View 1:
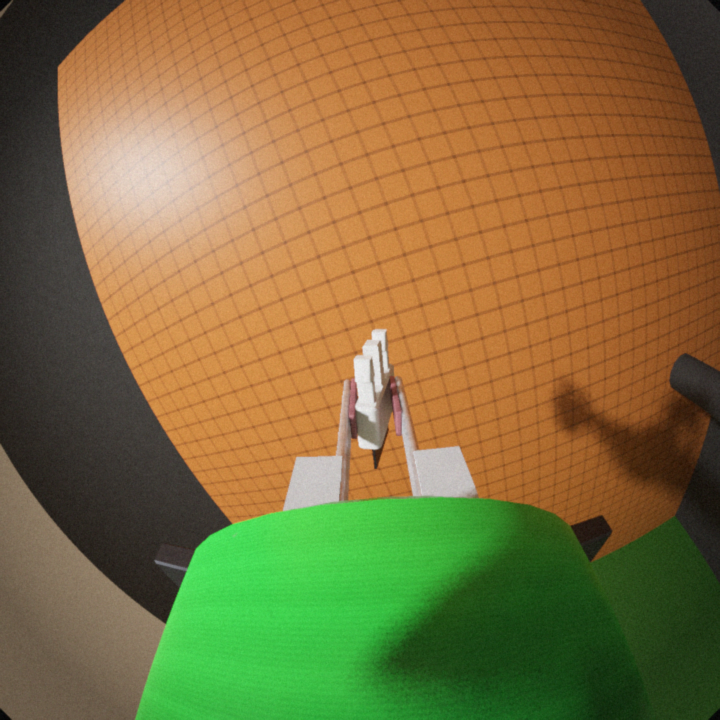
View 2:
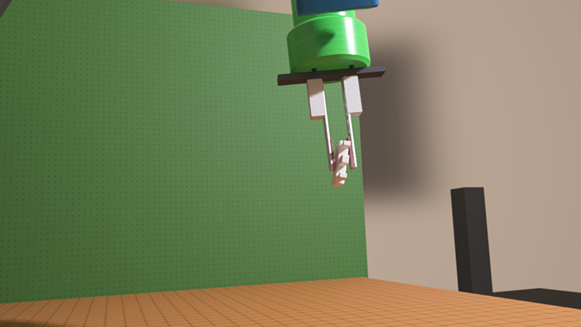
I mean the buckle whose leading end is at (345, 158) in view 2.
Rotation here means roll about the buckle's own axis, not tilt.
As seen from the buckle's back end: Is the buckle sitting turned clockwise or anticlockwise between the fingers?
anticlockwise
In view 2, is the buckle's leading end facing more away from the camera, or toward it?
toward
